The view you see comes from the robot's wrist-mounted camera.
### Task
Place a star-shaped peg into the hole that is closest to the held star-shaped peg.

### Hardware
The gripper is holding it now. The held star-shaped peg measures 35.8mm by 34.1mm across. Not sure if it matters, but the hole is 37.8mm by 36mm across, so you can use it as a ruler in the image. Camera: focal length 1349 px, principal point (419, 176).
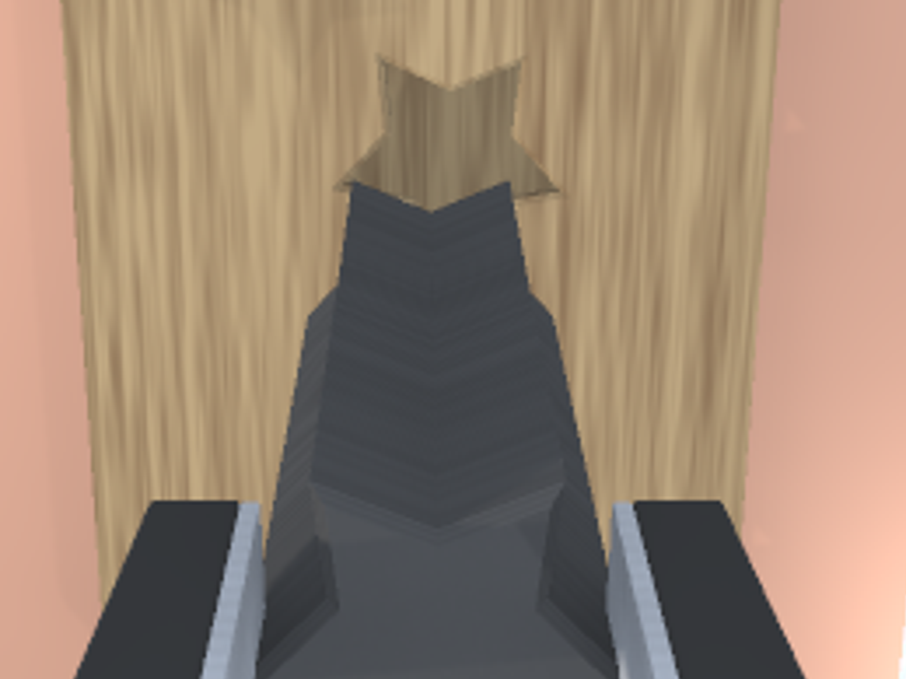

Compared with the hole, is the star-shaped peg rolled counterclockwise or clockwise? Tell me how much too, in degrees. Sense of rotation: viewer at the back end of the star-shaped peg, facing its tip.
0°
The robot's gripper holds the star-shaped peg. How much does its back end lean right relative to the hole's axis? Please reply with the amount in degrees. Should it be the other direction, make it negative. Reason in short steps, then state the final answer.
Tip at (430, 275)
50 mm back along its center line: (433, 455)
If it were straight, that would be at (390, 427)
The difference has a component of 49.3 px right
At about 9.08 px/mm, that's 49.3 / 9.08 = 5.4 mm
Its back end leans asin(5.4 / 50) = 6° that way, so its tip points left
Final answer: 6
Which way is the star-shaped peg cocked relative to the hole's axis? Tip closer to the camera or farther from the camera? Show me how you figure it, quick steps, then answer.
Tip at (430, 275)
50 mm back along its center line: (433, 455)
If it were straight, that would be at (390, 427)
The difference has a component of 17.4 px farther from the camera
At about 8.24 px/mm, that's 17.4 / 8.24 = 2.1 mm
Its back end leans asin(2.1 / 50) = 2° that way, so its tip points closer to the camera
Final answer: closer
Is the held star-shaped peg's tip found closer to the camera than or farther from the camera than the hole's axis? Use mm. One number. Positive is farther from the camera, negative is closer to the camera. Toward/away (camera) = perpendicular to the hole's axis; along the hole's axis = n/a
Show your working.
Tip at (430, 275), hole at (450, 155)
Gap along the axis ≈ 38.6 mm
Pushed straight in, it lands at (449, 201)
Its miss has a component of 44.8 px farther from the camera
Scale that way ≈ 5.59 px/mm
Offset = 44.8 / 5.59 = 8.0 mm
Final answer: 8.0
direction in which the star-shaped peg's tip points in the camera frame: [0.00, -0.33, 0.94]
